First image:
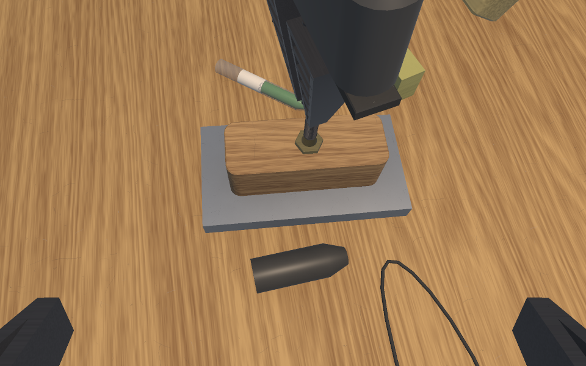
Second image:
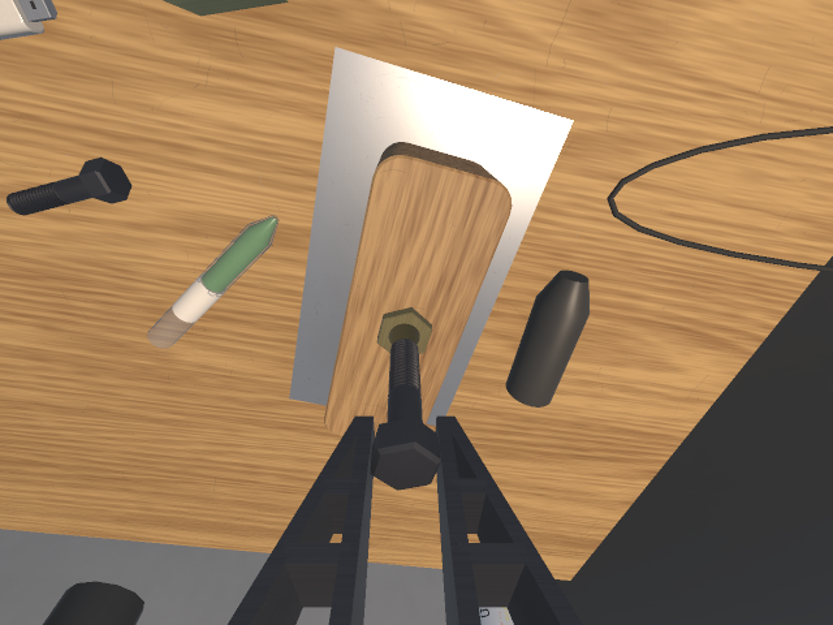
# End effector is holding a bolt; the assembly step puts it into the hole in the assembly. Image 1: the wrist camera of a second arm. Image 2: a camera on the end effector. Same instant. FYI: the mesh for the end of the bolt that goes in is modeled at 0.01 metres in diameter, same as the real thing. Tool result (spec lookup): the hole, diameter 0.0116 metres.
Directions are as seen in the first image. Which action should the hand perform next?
It's lined up and straight, so push it straight in.
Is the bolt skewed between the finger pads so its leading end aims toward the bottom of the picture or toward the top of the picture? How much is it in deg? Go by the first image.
up, 0.3 deg
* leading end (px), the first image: (310, 134)
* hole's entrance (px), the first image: (309, 140)
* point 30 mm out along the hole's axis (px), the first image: (312, 117)
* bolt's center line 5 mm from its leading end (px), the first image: (310, 131)
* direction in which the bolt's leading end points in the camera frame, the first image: [-0.05, 0.41, 0.91]
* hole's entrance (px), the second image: (404, 337)
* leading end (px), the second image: (404, 349)
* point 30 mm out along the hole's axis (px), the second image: (404, 392)
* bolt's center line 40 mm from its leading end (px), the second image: (405, 440)
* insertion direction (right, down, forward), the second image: [0.00, -0.51, 0.86]
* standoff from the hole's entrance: 7.9 mm
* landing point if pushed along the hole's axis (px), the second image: (404, 337)
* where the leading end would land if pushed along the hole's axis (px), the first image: (309, 140)
